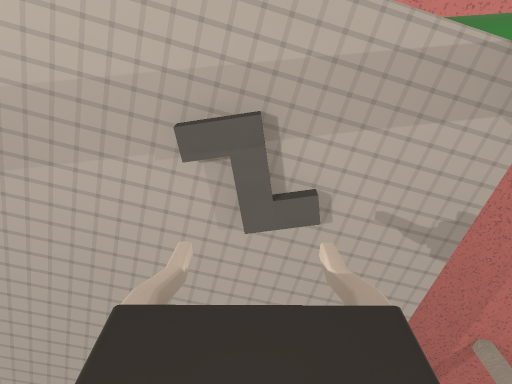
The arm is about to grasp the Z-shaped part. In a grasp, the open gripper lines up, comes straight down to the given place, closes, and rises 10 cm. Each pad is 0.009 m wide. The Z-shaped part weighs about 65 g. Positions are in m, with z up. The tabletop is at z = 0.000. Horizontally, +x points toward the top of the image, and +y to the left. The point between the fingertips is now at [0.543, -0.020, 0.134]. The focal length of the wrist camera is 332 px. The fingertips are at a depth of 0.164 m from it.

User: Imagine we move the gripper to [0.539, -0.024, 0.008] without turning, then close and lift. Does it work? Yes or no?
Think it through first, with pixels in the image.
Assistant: Open fingertips: [222, 164] and [297, 165]
Their height above the table: 0.008 m
Way in: clear.
The fingers overlap it by 0.005 m from their tips.
Width at the pads: 0.030 m
Once gripped, the pads press on it about 5° from head-on.
Weight: about 65 g
Center of mass: [252, 176], 0.011 m horizontally from the middle of where it's gripped
The pads can hold that.
Answer: Yes
